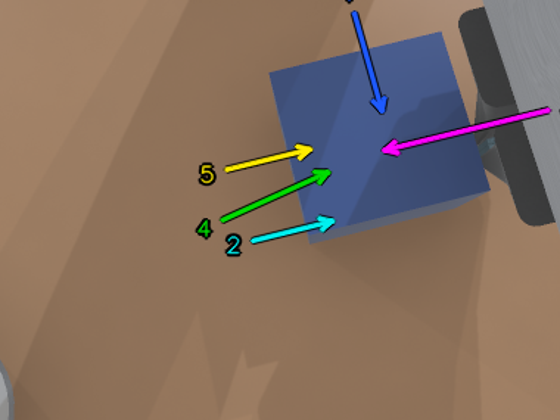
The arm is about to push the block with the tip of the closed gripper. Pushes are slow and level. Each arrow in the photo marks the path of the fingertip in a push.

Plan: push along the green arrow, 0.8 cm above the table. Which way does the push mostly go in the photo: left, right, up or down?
right

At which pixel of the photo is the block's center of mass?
(370, 146)

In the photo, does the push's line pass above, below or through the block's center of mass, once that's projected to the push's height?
Through it

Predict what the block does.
It slides along with almost no turn.
